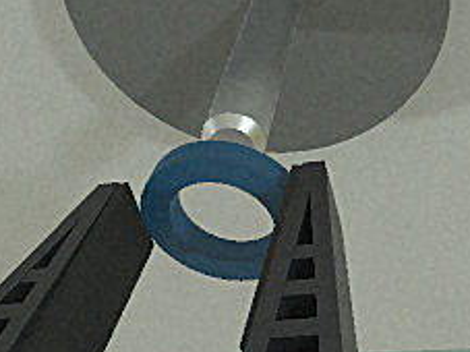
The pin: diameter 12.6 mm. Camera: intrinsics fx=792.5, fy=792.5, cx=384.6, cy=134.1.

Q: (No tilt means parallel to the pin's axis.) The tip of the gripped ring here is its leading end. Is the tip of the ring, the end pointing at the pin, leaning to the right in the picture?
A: Yes
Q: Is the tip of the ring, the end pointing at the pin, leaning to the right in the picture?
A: Yes
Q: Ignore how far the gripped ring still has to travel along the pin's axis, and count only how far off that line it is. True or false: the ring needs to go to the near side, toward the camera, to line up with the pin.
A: False
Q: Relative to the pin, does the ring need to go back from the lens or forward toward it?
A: Back from the lens, 3 mm.
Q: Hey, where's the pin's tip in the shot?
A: (231, 145)
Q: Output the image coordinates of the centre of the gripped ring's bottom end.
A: (230, 203)
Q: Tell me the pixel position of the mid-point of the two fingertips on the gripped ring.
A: (220, 205)
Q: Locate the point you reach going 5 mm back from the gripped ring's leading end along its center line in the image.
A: (222, 223)
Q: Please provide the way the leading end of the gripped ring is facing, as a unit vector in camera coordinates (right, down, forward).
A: [0.12, -0.60, 0.79]
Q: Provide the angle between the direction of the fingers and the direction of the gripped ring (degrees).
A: 6
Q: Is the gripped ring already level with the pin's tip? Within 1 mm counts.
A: No
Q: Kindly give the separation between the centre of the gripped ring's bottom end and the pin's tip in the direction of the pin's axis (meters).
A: 0.019
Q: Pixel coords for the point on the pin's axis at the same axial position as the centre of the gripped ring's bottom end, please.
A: (211, 210)
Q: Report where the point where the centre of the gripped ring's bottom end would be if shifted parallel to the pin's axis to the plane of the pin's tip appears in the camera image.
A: (249, 138)
